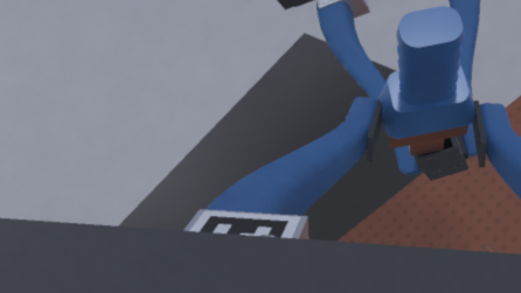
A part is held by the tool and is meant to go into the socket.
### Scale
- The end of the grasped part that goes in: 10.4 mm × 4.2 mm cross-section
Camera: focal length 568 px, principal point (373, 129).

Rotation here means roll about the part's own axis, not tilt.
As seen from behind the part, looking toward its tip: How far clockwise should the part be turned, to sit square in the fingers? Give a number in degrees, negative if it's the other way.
15
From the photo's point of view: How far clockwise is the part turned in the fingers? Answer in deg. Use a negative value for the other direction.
-15
